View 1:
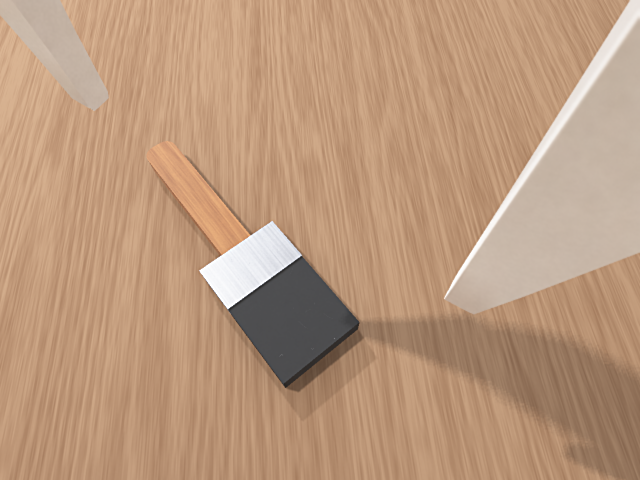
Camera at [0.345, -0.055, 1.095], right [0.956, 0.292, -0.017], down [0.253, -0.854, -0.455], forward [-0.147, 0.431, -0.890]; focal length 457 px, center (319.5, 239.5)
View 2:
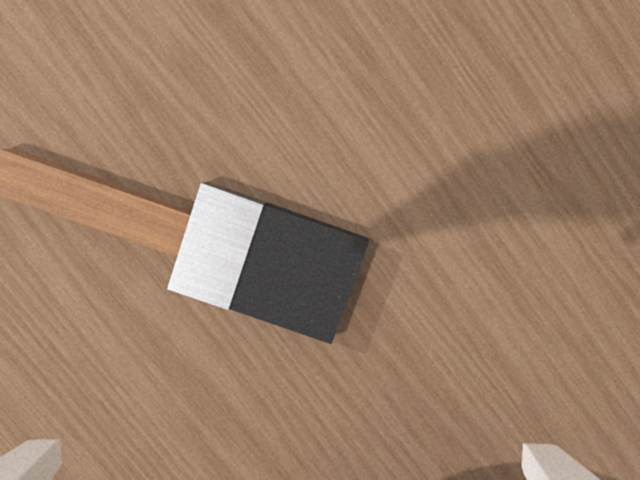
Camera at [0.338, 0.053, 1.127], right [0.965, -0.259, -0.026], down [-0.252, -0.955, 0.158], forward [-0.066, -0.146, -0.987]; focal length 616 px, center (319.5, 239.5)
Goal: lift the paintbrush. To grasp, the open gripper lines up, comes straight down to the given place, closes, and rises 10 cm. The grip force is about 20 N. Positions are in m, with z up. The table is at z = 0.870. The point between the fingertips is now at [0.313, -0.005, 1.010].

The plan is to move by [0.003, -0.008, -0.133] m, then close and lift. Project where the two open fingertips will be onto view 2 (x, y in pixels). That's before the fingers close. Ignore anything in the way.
[213, 310] and [438, 311]

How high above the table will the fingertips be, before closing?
0.007 m

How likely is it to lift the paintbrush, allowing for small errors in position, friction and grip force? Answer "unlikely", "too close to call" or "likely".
unlikely

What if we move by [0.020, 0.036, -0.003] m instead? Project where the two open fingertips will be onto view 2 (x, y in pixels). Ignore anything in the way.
[103, 259] and [580, 259]

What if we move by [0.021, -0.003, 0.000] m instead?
[161, 442] and [627, 446]
